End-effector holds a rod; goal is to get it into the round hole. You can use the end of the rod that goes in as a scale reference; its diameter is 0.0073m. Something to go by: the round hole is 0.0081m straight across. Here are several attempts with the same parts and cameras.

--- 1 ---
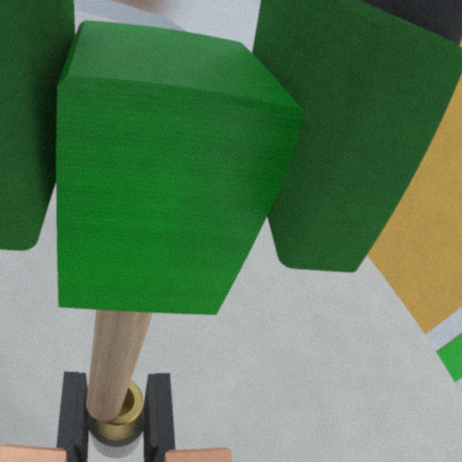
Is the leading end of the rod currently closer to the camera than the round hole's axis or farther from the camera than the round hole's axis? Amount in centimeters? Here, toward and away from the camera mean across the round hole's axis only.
Closer, 0.28 cm
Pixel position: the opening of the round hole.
(116, 399)

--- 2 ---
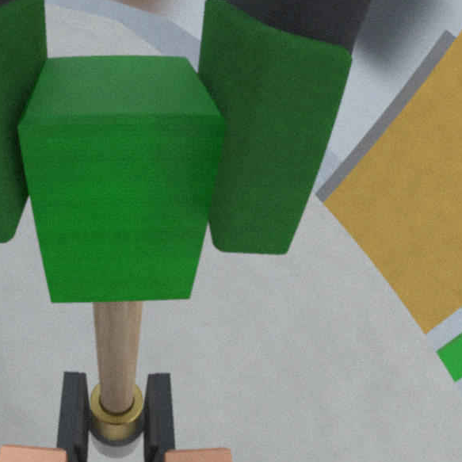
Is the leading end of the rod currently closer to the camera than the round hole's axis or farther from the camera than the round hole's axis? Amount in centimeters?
Farther, 0.04 cm
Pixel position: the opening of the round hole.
(116, 399)

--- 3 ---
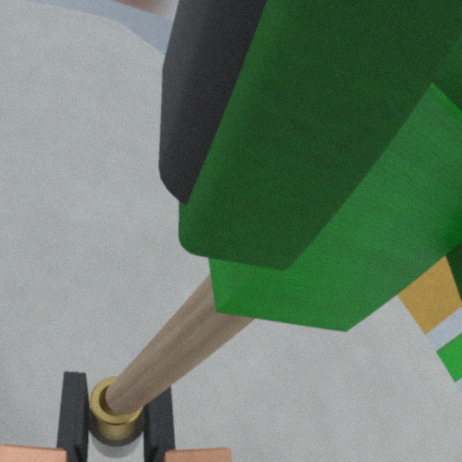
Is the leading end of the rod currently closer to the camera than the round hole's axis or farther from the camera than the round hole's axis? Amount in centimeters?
Closer, 0.33 cm
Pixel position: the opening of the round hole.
(116, 399)

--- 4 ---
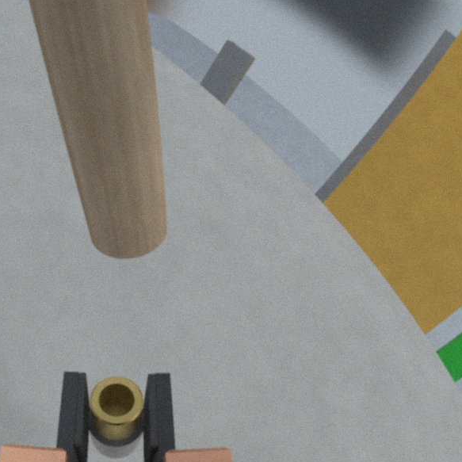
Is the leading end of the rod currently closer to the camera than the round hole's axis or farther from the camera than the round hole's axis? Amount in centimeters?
Closer, 0.37 cm
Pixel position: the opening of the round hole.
(116, 399)

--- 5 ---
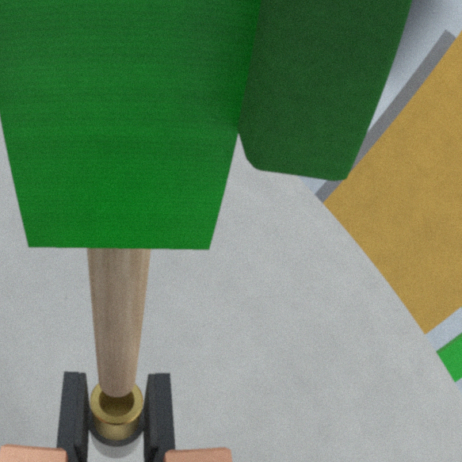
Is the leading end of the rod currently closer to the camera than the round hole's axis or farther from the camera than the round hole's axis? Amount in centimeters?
0.00 cm
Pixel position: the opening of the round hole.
(116, 399)

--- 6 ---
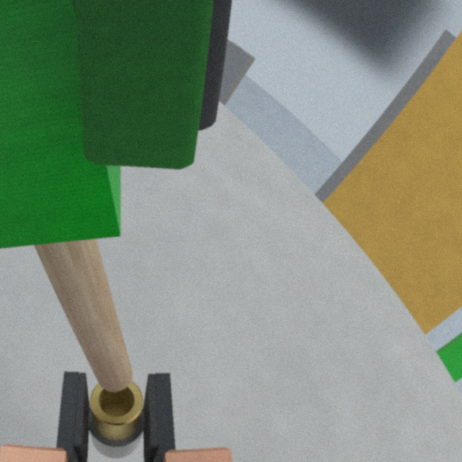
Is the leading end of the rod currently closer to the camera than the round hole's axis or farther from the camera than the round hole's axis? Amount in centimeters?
Farther, 0.15 cm
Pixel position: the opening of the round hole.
(116, 399)
